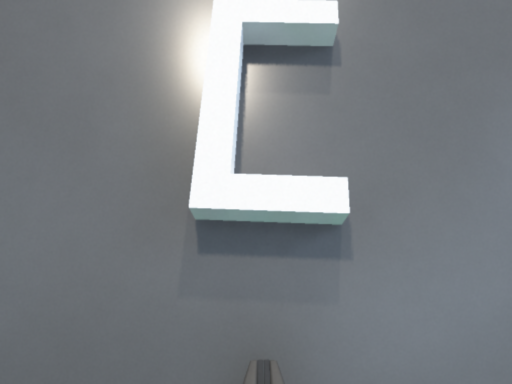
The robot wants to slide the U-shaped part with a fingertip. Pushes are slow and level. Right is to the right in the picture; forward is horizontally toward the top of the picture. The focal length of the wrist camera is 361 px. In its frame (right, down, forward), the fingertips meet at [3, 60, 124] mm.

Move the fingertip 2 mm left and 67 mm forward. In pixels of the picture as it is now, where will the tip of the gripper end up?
[258, 186]

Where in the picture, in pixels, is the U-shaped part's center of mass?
[251, 100]

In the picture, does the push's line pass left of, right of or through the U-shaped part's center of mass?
Through it

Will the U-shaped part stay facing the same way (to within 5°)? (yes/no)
yes
